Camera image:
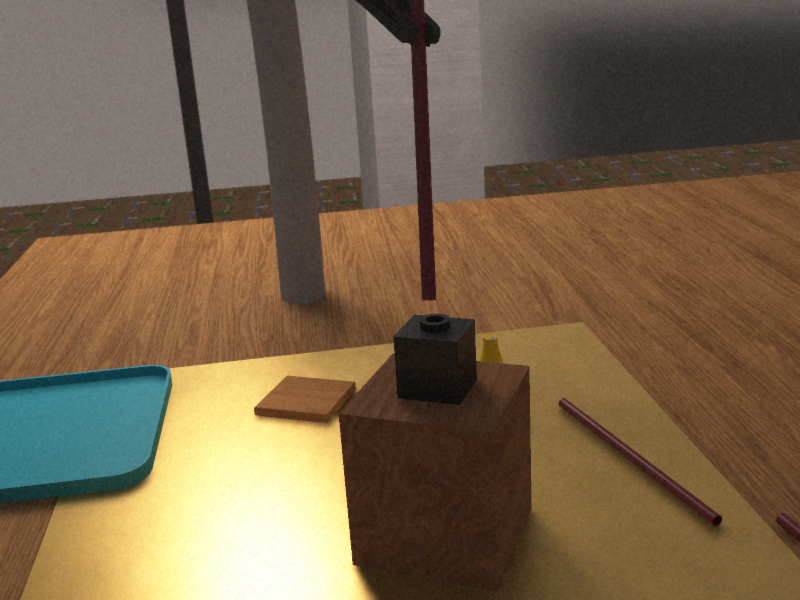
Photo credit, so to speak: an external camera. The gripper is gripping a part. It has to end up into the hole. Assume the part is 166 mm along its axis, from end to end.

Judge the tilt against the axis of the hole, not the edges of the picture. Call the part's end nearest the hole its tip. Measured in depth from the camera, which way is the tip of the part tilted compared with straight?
Toward the camera

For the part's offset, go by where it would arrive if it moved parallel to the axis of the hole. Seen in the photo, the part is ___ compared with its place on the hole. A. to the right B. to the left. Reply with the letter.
B

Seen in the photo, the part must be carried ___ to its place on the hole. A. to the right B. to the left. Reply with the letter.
A

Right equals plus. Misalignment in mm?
-2.4 mm

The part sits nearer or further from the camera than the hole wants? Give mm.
Nearer, 24.1 mm.
